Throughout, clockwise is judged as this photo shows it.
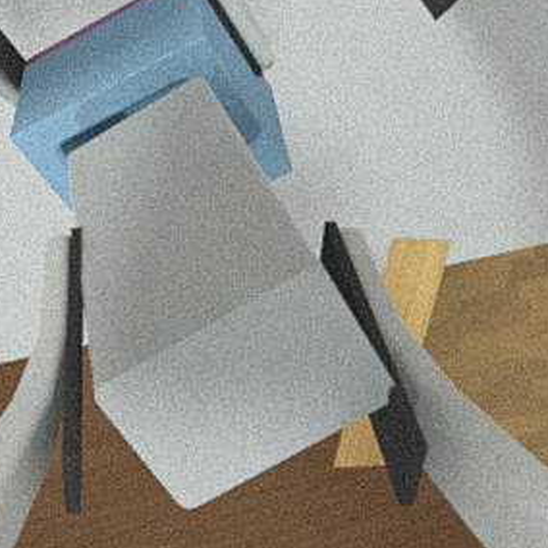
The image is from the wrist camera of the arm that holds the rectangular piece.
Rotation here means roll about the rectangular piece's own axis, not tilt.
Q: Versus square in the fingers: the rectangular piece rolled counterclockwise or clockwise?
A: Counterclockwise
